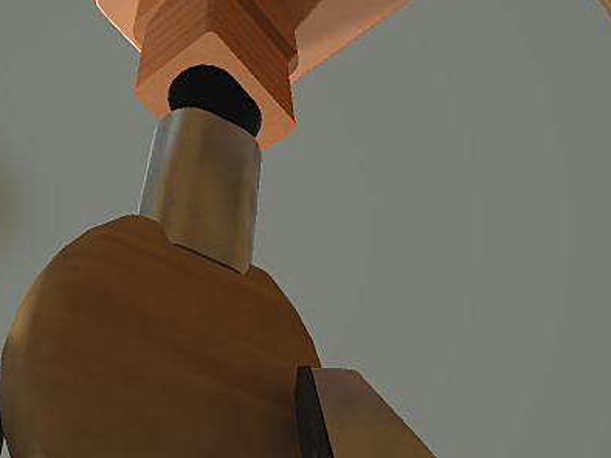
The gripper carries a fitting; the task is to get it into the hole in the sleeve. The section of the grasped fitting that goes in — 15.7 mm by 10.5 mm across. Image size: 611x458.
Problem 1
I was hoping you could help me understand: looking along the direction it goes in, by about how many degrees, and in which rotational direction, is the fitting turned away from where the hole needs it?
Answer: 20° counterclockwise

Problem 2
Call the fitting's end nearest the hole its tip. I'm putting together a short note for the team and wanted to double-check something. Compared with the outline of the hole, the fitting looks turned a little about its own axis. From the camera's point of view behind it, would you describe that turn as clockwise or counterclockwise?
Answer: Counterclockwise

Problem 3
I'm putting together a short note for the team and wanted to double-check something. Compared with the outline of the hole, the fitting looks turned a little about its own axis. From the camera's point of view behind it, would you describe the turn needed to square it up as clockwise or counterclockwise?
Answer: Clockwise

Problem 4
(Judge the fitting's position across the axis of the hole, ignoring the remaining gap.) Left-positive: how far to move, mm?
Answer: -0.9 mm

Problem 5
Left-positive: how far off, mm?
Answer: 0.9 mm

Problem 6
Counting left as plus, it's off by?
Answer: 0.9 mm

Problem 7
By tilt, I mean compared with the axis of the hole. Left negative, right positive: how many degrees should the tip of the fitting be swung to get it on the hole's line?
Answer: -5°

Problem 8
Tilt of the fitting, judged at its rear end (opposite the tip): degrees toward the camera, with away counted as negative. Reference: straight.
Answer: -12°

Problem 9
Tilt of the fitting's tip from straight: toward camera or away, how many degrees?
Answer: Toward, 12°

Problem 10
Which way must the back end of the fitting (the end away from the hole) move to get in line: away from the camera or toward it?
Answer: Toward it

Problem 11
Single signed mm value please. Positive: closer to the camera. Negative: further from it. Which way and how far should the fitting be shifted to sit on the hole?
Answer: -2.8

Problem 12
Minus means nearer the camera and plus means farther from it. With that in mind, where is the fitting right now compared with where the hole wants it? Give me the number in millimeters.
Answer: -2.8 mm

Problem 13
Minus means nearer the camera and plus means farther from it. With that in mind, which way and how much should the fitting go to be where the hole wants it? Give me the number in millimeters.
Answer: +2.8 mm

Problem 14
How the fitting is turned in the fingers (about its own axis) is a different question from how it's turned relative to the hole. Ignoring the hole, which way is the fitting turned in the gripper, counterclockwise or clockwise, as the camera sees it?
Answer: It's turned clockwise in the gripper.

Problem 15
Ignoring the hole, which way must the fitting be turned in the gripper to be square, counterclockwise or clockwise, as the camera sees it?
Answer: It must be turned counterclockwise in the gripper.

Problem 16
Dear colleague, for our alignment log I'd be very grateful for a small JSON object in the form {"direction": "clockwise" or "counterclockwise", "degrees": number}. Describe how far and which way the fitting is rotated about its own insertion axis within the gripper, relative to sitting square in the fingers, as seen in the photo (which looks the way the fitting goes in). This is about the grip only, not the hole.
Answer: {"direction": "clockwise", "degrees": 27}
